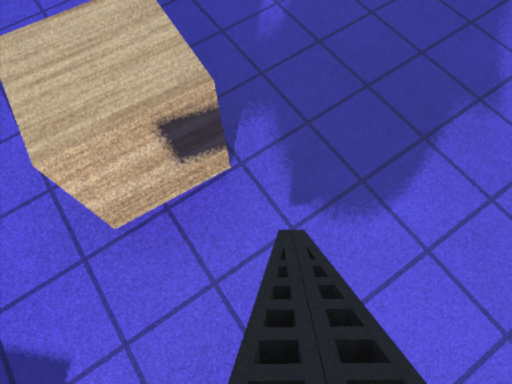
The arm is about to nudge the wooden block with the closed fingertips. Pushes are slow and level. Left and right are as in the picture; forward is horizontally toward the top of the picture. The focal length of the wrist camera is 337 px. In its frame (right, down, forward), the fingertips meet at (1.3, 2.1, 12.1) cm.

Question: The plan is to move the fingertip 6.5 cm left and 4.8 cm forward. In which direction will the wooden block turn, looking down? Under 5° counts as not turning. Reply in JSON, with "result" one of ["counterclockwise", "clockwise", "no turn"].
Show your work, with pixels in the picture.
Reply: The push goes from (290, 251) to (131, 141).
In the picture, it goes mostly left.
The center of mass is at (127, 114). Projected to the push's height, it's at (129, 118).
The push's line passes below the center of mass.
Pushing left, below the center of mass, turns it clockwise.
Answer: {"result": "clockwise"}

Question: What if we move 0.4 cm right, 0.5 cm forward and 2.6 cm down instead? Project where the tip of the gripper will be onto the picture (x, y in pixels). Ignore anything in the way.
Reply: (295, 255)
